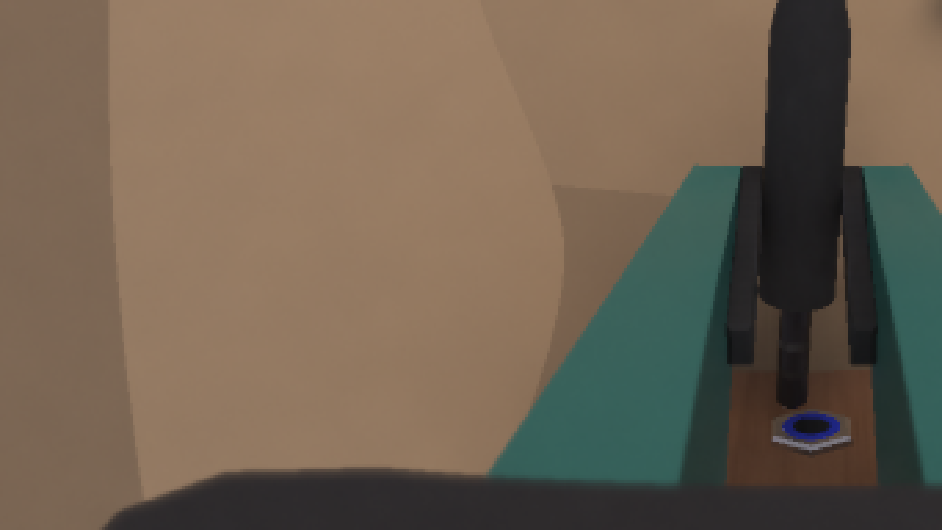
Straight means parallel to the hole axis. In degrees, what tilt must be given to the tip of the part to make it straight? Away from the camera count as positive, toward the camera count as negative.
-6°

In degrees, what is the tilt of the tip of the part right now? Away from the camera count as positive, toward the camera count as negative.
+6°

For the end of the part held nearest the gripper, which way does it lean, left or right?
right

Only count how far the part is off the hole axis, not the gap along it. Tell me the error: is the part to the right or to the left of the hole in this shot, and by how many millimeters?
To the left, 2 millimeters
